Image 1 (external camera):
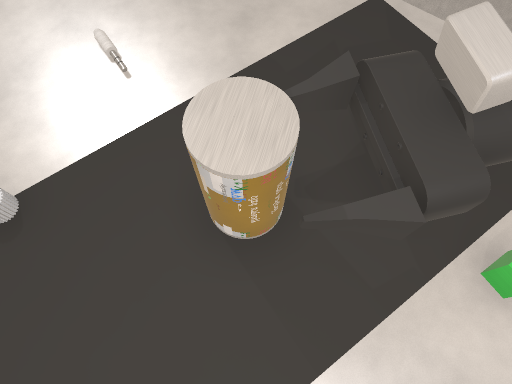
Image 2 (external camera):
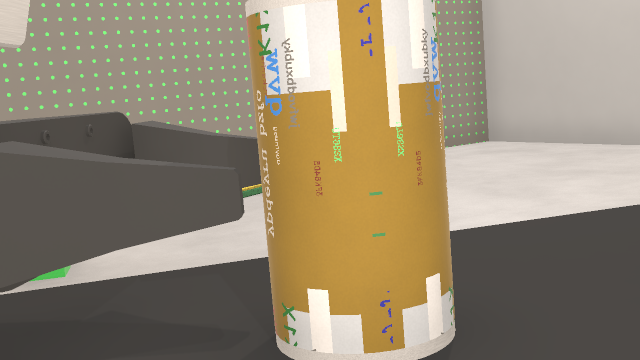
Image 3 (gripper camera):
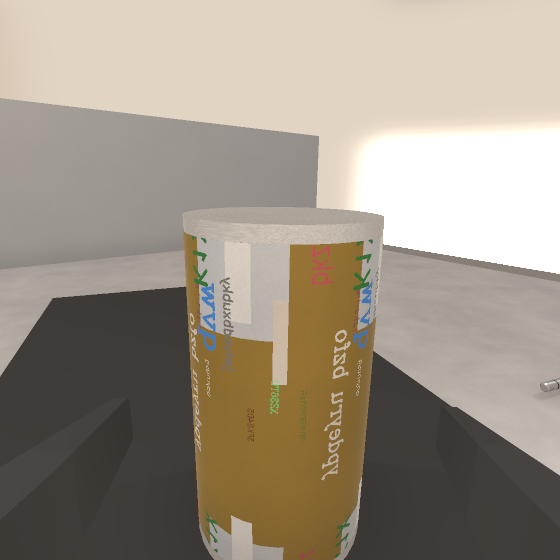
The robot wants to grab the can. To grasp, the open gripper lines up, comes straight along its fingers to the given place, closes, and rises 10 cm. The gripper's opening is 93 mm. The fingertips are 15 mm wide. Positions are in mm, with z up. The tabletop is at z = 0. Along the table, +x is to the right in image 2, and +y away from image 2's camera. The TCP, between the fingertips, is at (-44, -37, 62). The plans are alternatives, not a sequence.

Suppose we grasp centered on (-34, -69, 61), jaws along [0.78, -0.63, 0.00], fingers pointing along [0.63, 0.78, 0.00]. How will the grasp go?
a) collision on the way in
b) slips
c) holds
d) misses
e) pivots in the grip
d

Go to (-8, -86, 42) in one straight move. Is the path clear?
No

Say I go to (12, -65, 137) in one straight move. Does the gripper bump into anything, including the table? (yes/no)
yes

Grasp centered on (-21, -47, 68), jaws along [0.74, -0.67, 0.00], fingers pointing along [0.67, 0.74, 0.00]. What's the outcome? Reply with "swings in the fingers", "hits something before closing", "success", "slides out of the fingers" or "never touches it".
success

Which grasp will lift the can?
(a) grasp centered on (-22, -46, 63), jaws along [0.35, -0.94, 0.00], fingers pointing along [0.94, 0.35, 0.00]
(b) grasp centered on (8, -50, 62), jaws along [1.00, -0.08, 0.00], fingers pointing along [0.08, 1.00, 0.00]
(a)

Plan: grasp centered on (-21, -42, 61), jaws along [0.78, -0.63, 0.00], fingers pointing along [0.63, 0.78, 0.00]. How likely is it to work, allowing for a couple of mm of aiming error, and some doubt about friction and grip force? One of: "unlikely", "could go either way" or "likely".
likely

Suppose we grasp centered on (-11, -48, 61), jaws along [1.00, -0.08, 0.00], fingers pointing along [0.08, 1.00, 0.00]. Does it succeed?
Yes.
